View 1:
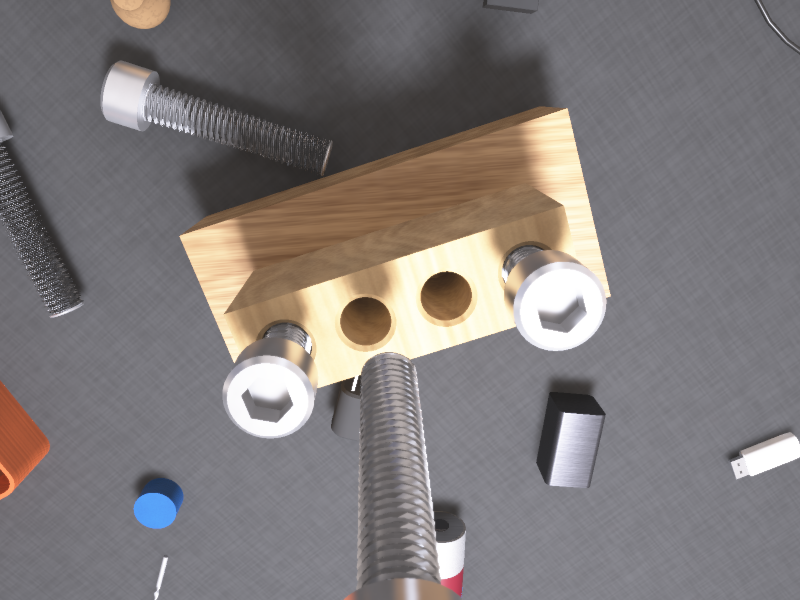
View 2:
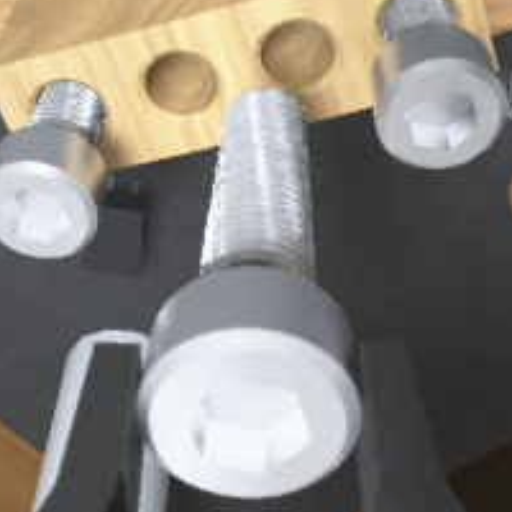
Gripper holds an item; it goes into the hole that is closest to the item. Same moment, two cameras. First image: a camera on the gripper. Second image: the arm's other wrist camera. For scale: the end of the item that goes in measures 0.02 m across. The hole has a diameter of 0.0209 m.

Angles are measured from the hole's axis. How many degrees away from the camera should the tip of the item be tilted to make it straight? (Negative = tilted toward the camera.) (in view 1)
11°

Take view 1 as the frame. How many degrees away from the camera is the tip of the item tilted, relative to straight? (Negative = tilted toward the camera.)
-11°

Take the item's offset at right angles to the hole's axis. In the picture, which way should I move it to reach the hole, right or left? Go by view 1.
left

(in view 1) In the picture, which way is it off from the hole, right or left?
right

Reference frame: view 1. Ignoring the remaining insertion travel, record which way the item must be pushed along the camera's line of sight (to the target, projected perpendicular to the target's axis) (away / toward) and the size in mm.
Toward, 4.7 mm

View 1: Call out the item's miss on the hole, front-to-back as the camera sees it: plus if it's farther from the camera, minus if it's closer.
+4.7 mm

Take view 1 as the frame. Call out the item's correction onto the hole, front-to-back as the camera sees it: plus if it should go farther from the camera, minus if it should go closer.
-4.7 mm
